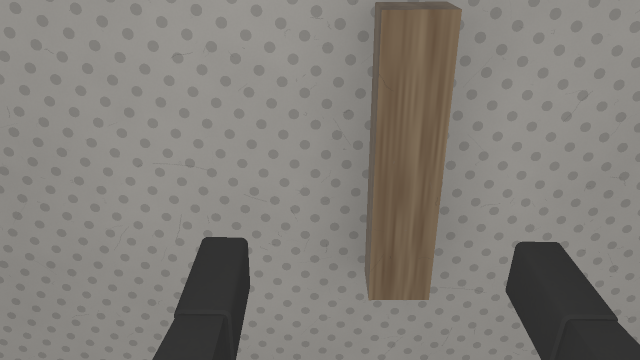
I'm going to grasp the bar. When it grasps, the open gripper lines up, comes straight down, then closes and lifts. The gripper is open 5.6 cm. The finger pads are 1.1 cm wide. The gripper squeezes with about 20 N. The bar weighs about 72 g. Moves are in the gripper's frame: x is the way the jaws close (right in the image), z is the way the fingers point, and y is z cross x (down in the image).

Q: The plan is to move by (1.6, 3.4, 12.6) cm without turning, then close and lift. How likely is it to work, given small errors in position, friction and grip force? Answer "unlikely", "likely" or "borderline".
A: borderline

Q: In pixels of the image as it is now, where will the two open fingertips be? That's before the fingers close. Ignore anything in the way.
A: (319, 164) and (437, 166)

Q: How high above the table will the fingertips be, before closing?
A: 1.9 cm
